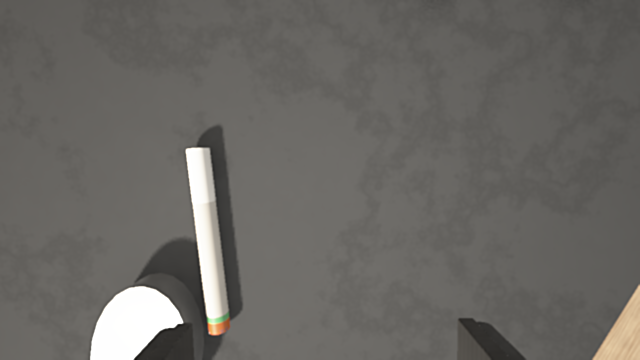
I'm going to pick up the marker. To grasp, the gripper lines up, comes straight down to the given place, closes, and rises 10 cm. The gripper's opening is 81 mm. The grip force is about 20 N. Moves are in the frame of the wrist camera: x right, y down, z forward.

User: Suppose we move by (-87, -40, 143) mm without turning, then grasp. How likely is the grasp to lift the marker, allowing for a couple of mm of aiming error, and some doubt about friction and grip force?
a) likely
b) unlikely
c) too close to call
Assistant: a
